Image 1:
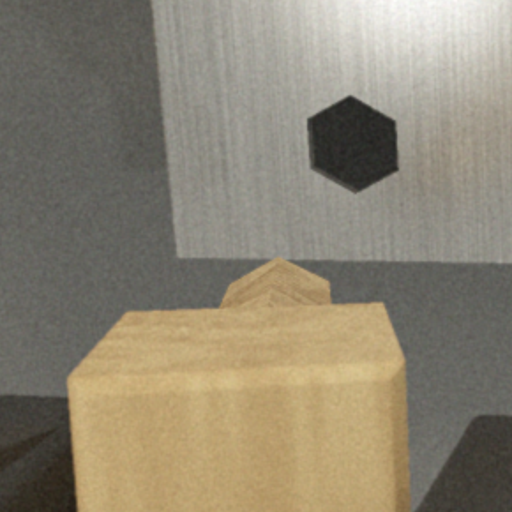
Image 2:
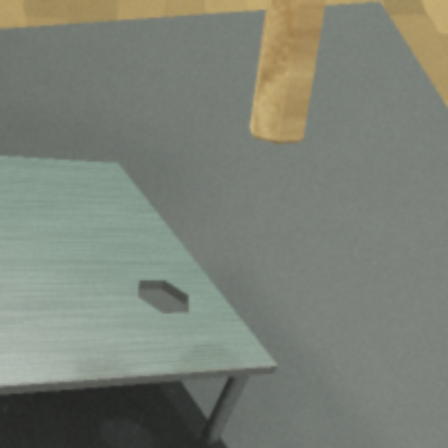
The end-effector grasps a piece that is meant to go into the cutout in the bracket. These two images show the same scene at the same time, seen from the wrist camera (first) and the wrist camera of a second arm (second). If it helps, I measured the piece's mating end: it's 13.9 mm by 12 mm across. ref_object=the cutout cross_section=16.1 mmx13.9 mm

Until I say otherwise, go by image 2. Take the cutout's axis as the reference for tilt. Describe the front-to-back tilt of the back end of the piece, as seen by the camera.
Leaning away from the camera

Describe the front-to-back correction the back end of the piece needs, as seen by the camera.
Leaning toward the camera

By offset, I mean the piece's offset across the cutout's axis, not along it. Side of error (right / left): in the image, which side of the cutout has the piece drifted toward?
Right

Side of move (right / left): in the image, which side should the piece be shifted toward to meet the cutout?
Left

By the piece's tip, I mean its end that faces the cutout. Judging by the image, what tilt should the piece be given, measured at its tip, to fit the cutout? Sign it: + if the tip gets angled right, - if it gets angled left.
-15°

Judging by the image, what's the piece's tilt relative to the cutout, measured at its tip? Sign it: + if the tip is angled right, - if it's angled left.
15°

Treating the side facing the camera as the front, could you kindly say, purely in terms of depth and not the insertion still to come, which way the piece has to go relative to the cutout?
Toward the front

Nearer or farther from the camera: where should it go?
nearer
